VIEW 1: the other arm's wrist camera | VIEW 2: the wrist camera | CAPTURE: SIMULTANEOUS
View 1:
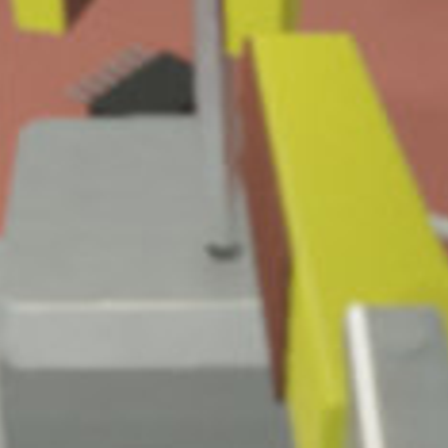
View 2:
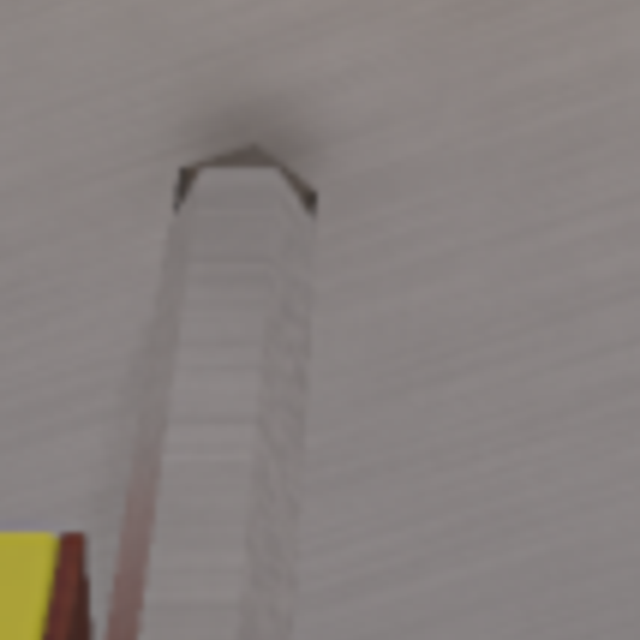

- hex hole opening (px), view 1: (225, 248)
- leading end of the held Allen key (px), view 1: (221, 237)
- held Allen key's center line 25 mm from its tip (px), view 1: (217, 130)
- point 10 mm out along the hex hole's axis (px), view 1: (224, 207)
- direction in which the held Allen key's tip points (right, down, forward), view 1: [0.07, 0.89, 0.44]
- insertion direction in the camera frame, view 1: [0.04, 0.89, 0.45]
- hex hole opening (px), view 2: (243, 216)
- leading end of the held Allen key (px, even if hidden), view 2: (242, 223)
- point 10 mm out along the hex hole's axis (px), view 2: (229, 297)
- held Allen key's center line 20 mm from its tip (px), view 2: (224, 395)
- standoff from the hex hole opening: 3.5 mm
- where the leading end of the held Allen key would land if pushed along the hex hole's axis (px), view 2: (247, 195)
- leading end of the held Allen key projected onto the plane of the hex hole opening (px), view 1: (222, 252)

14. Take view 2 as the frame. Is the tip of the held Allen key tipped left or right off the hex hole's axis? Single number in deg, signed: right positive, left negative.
-1

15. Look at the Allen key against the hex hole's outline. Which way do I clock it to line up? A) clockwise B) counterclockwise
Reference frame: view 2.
B

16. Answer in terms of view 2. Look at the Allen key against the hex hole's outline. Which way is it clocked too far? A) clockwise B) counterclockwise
A

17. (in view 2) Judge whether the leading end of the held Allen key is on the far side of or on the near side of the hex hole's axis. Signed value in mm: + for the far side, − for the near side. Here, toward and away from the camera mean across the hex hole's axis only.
-1.3

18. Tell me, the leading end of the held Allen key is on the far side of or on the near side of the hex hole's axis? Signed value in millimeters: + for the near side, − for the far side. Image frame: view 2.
1.3
